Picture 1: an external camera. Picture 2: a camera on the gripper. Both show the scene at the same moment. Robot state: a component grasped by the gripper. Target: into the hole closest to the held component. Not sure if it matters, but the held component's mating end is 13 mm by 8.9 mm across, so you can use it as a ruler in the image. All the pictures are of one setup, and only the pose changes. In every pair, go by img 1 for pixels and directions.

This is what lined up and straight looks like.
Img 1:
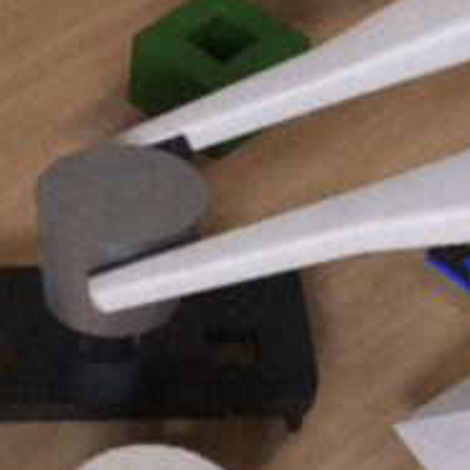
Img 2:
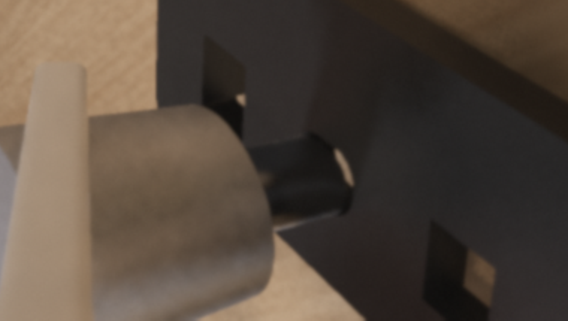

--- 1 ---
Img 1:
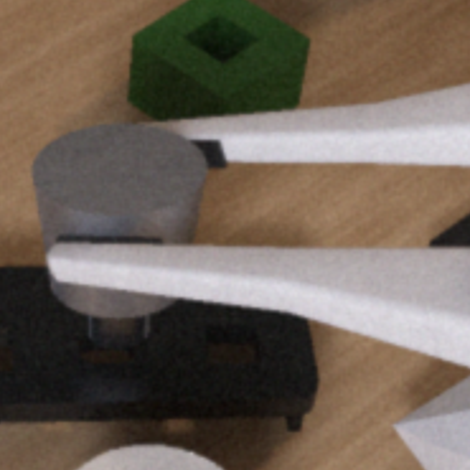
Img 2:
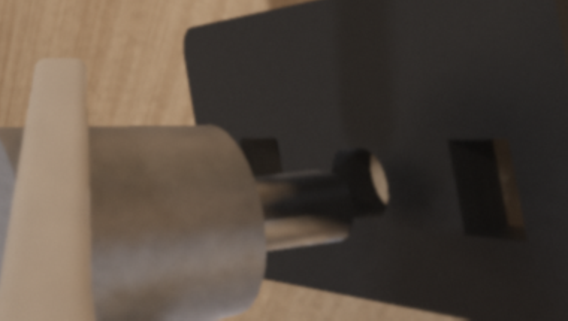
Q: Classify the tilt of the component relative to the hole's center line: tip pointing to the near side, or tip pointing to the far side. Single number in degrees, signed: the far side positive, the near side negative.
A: -4

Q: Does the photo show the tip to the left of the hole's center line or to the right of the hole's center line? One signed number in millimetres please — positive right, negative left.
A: 2.0

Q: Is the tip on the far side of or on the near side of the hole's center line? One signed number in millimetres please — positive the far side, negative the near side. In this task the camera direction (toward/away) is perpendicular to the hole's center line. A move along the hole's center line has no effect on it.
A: -1.4
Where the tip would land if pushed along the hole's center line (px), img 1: [116, 352]

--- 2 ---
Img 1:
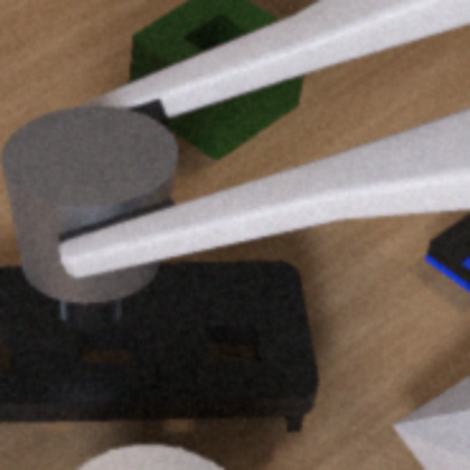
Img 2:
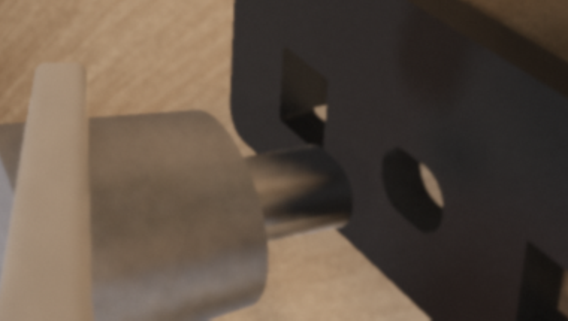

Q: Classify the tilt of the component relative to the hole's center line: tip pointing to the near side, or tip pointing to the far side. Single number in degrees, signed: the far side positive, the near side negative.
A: 0

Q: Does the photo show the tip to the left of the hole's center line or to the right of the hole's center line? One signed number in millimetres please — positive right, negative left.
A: -4.3

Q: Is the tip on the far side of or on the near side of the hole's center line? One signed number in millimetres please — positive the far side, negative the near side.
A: 0.3
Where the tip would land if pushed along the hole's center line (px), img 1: [89, 344]

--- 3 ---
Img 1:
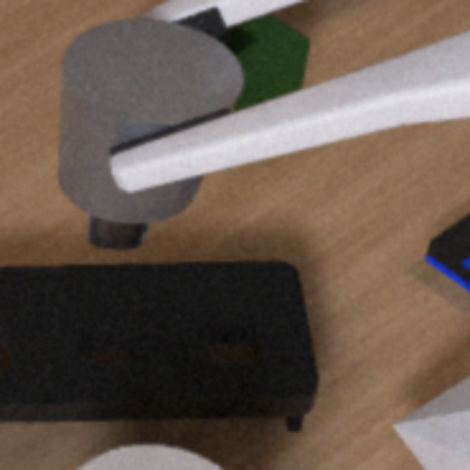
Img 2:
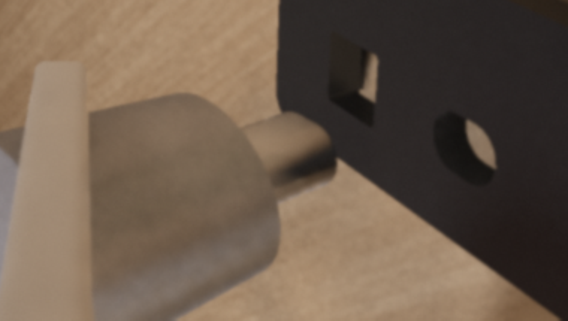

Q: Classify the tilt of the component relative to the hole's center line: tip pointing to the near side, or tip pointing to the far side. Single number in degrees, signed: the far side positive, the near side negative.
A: 2

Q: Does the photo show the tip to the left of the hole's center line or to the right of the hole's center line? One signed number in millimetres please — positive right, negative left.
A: -0.5

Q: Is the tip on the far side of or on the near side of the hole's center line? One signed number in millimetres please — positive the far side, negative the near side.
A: 6.8
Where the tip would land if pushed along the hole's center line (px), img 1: [107, 324]
